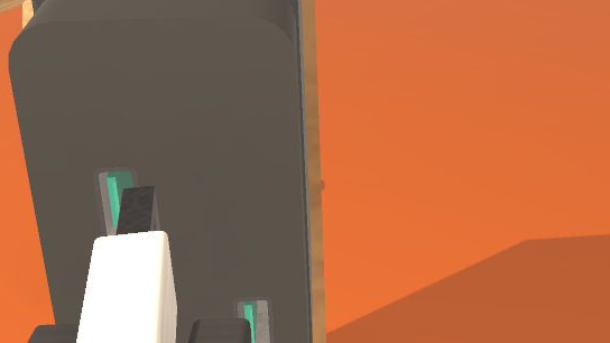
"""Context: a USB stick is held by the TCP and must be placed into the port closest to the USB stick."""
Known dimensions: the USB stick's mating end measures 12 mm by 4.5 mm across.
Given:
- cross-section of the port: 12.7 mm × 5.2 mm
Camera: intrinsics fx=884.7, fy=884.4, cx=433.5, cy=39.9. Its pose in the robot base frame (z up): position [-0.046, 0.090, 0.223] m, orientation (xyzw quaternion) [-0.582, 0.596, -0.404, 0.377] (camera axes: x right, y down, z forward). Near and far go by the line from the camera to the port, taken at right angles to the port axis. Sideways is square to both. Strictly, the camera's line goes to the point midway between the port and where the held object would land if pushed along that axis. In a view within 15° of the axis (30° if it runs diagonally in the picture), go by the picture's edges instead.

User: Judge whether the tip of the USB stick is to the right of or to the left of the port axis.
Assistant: right
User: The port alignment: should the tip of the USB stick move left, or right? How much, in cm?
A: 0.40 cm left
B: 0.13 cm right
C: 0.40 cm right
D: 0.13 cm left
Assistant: A
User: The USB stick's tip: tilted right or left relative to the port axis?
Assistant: left
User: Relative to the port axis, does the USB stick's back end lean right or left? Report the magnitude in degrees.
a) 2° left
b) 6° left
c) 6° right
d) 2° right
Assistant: c
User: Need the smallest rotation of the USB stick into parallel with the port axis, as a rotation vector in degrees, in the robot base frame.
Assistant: [0, 4, -5]
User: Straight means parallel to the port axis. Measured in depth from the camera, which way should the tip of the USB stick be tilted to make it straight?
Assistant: Away from the camera
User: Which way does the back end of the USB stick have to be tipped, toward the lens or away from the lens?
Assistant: Toward the lens
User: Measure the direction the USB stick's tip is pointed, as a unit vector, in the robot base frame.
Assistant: [0.98, 0.18, 0.08]
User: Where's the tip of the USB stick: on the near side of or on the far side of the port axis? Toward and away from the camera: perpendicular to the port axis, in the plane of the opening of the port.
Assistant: near side
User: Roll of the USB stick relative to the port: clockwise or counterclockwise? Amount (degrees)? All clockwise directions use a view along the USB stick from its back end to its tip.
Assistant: 0°
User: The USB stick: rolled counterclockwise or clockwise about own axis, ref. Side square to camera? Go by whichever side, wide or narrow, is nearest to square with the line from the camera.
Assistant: counterclockwise
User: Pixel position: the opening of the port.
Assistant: [119, 205]
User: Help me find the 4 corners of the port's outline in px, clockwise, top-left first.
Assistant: [98, 172], [131, 170], [139, 236], [107, 238]
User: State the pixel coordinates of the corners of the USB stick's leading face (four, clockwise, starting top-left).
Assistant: [122, 187], [154, 184], [163, 248], [132, 252]
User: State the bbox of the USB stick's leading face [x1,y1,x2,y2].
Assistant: [122, 184, 163, 252]
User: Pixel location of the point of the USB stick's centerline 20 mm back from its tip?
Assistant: [132, 316]
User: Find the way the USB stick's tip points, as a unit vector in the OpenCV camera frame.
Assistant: [-0.22, -0.46, 0.86]
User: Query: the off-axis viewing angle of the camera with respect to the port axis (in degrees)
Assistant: 35°
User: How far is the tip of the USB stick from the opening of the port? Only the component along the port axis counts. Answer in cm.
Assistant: 1.29 cm
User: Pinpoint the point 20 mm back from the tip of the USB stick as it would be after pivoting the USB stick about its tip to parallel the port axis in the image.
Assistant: [117, 308]
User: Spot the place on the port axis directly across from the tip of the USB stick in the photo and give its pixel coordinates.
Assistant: [103, 253]
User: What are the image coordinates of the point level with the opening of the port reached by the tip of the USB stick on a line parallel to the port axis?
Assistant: [156, 173]
